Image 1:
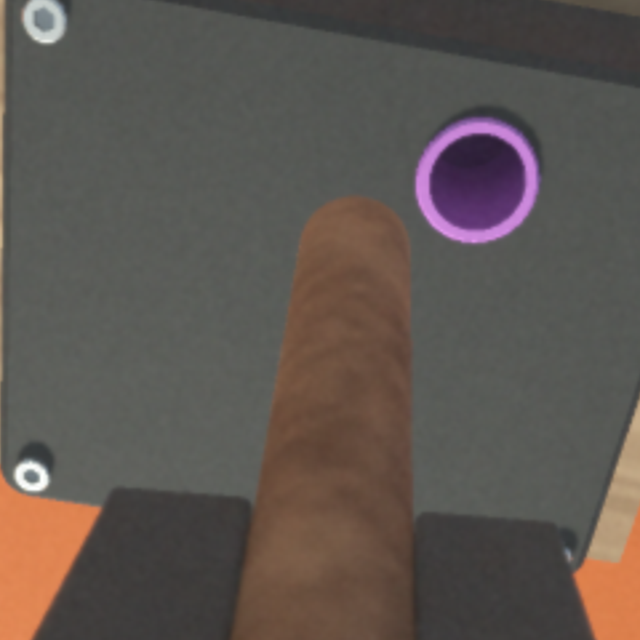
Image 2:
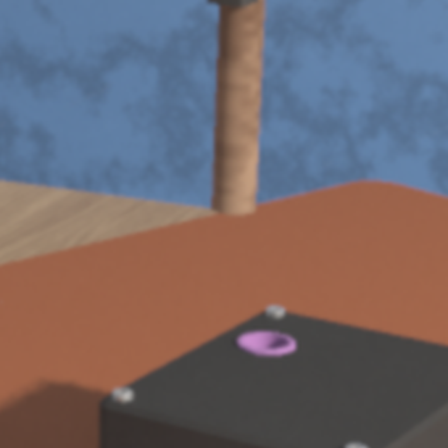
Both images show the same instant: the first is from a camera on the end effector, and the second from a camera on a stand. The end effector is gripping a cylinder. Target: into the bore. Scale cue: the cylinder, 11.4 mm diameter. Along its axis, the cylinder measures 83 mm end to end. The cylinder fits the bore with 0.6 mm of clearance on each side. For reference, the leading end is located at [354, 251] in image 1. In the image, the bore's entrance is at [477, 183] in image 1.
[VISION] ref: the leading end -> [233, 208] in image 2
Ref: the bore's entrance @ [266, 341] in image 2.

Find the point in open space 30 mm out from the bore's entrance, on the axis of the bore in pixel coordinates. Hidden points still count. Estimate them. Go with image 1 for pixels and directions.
[489, 272]

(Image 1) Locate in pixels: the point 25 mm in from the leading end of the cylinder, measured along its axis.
[346, 357]

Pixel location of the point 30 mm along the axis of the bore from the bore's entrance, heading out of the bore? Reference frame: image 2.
[271, 233]

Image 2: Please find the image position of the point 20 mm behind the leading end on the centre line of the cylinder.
[236, 131]

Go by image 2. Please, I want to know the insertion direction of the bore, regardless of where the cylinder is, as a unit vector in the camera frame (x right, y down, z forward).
[-0.02, 0.93, 0.37]

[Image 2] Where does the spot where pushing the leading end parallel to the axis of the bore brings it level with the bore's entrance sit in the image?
[227, 354]

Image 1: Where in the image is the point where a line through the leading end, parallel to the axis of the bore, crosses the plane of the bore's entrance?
[364, 135]

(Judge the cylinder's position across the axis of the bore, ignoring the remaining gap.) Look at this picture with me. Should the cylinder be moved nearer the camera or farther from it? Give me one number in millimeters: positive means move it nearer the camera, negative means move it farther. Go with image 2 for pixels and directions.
-12 mm

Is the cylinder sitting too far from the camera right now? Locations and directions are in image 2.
No
